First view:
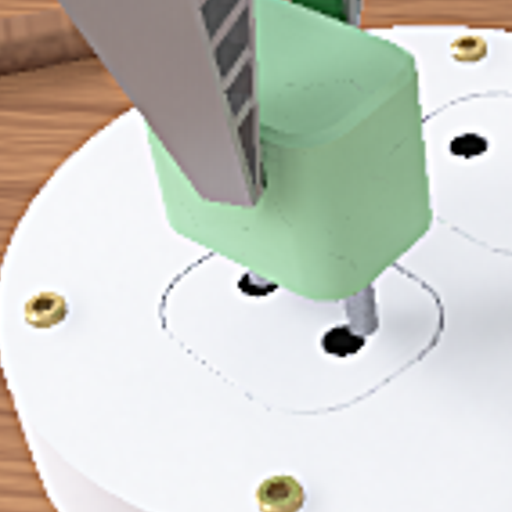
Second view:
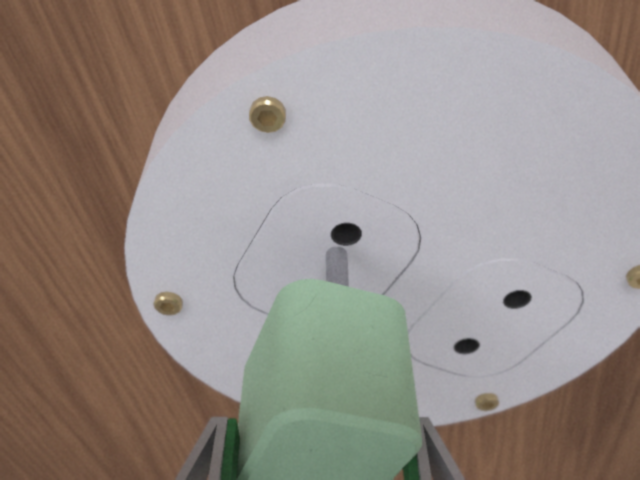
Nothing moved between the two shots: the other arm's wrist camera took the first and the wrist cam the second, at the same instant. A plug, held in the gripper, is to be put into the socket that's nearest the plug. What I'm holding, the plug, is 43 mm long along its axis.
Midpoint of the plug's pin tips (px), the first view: [313, 303]
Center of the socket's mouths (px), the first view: [300, 310]
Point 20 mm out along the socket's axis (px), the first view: [282, 204]
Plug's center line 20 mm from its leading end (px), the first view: [295, 196]
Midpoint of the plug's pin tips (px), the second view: [320, 283]
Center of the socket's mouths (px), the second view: [324, 264]
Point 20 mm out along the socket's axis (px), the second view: [326, 339]
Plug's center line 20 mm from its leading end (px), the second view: [320, 360]
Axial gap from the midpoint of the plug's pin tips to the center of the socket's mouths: 2.9 mm
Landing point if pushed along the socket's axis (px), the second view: [320, 273]
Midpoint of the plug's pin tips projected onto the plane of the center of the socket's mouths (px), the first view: [316, 317]

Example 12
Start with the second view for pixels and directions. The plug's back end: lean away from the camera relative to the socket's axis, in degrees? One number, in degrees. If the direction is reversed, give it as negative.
0

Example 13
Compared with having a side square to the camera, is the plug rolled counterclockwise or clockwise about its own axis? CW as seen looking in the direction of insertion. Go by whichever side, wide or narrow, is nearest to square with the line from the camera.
Clockwise

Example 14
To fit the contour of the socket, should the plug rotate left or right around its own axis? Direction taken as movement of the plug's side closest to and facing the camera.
Right

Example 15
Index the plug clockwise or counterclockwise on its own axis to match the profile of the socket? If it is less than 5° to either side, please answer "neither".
Clockwise

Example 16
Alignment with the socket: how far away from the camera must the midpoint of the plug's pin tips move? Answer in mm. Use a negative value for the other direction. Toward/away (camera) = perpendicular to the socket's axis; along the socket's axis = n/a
-2.7

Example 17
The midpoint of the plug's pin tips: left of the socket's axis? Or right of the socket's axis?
Left

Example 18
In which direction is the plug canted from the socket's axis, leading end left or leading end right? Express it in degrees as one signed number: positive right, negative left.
1

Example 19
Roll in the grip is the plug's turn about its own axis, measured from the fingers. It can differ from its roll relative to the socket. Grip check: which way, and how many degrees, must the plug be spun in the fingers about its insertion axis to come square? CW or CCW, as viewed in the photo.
CCW 19°

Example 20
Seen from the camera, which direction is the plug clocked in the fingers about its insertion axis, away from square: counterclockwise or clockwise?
clockwise
